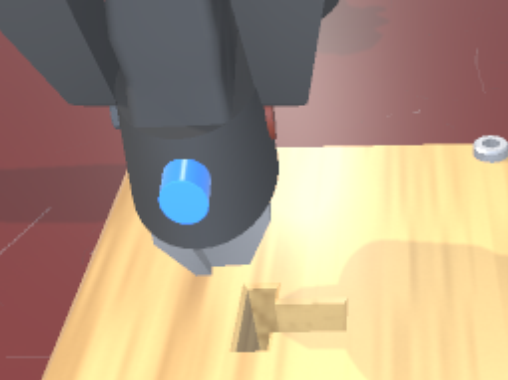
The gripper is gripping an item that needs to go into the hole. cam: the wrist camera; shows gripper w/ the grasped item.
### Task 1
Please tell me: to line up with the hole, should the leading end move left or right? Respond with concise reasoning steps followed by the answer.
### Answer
Leading end at [224, 259], hole at [292, 314]
Gap along the axis ≈ 9.6 mm
Pushed straight in, it lands at [236, 313]
Its miss has a component of 54.4 px left
Scale that way ≈ 6.65 px/mm
Offset = 54.4 / 6.65 = 8.2 mm
So: right
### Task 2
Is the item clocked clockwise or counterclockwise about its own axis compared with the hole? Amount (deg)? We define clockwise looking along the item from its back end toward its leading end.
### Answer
6° counterclockwise
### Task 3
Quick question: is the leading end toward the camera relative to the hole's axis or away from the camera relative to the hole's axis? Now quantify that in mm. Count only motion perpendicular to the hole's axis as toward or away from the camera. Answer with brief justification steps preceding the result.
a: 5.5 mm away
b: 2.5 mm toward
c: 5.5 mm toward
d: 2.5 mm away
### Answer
Leading end at [224, 259], hole at [292, 314]
Gap along the axis ≈ 9.6 mm
Pushed straight in, it lands at [236, 313]
Its miss has a component of 10.2 px away from the camera
Scale that way ≈ 4.02 px/mm
Offset = 10.2 / 4.02 = 2.5 mm
So: d
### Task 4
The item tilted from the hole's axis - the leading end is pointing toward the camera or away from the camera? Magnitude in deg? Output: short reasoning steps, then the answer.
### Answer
If it were straight, the item would be seen about 57° from end-on
It's seen about 58° from end-on
Its back end leans 58 - 57 = 1° away from the camera, so its leading end points toward the camera
So: 1° toward
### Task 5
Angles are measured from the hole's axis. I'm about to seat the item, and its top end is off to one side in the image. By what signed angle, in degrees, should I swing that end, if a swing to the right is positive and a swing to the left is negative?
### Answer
-2°
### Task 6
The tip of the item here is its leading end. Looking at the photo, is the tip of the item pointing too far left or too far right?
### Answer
It's pointing too far left.
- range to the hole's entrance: 13.4 cm
